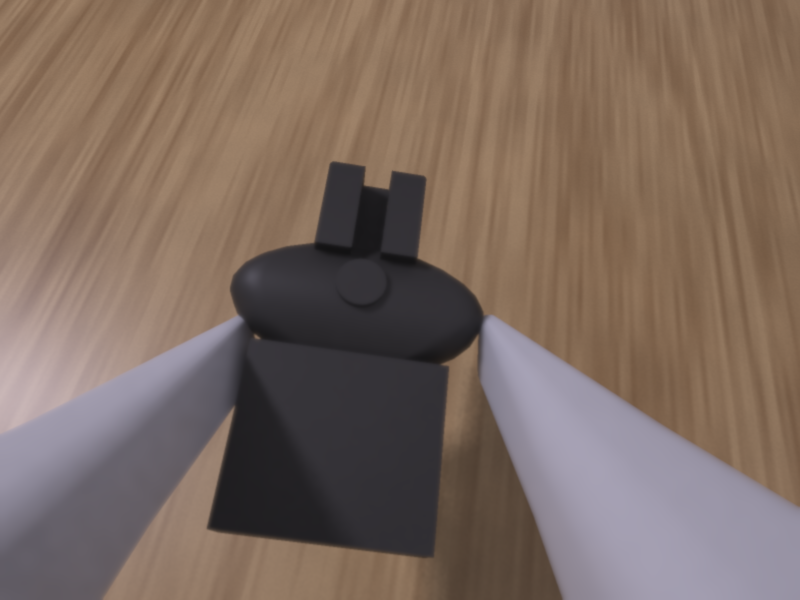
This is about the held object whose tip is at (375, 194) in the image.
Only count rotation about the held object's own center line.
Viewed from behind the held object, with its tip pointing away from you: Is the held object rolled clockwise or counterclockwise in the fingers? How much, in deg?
clockwise, 6°
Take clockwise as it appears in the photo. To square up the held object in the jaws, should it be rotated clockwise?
no
